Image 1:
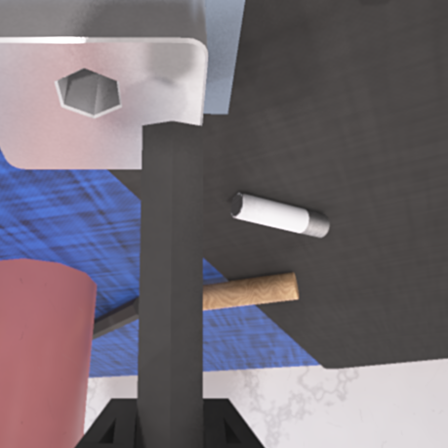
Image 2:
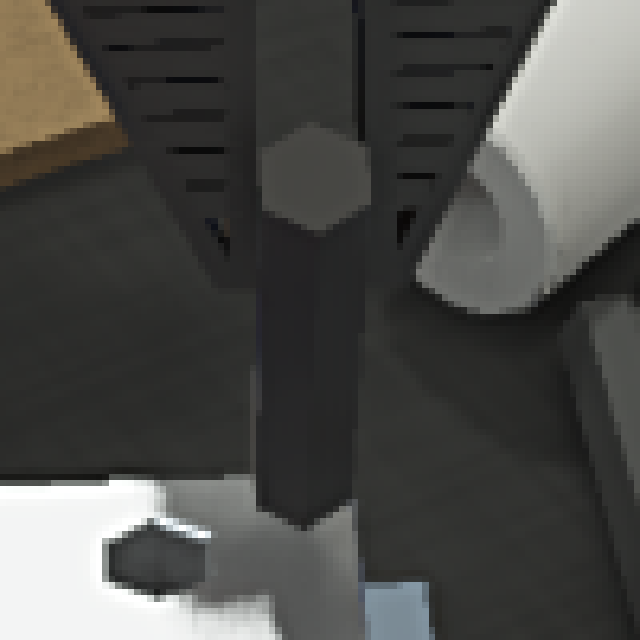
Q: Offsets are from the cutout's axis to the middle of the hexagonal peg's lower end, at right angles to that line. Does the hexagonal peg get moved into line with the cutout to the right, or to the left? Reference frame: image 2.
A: left

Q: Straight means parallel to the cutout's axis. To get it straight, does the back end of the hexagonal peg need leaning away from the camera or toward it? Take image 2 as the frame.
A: Away from the camera

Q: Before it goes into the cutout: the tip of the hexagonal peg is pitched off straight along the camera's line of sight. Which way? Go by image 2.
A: Away from the lens

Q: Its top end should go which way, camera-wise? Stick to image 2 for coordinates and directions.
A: Away from the camera.

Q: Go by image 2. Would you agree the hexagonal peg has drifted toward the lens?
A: No

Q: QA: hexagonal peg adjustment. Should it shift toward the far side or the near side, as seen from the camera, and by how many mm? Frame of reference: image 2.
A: Near side, 1.5 mm

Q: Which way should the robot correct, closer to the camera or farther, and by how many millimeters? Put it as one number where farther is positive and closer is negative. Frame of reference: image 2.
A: -1.5 mm
